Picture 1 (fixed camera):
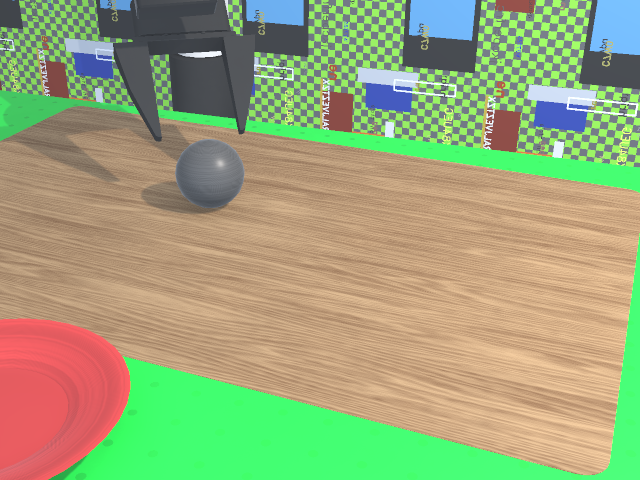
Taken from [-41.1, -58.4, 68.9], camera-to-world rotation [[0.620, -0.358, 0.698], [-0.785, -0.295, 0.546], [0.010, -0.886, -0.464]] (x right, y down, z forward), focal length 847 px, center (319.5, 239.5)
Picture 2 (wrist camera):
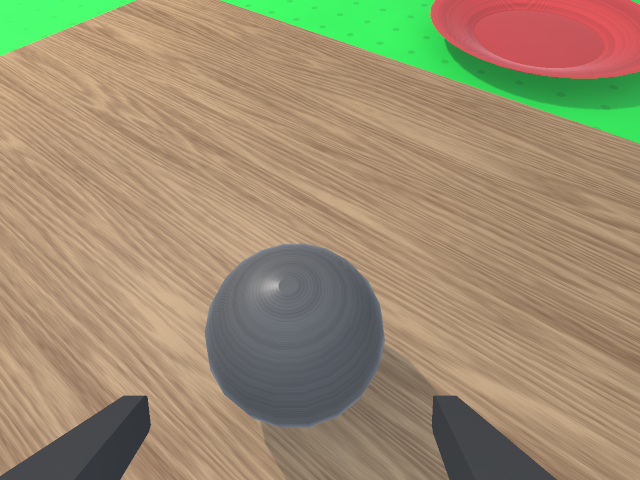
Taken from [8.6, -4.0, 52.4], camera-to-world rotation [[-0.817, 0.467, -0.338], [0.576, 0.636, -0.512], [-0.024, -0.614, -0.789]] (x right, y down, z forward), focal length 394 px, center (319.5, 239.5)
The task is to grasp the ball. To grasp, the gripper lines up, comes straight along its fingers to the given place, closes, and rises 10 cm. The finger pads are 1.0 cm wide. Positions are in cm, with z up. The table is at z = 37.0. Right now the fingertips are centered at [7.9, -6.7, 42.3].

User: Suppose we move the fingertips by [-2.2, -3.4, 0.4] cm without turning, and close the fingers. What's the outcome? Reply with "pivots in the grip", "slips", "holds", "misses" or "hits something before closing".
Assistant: slips

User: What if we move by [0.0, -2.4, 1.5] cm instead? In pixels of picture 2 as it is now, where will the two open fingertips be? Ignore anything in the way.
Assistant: [92, 310] and [373, 309]

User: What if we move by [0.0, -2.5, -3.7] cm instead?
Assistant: [162, 377] and [359, 377]

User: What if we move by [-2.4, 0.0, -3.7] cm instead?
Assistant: [257, 396] and [461, 396]
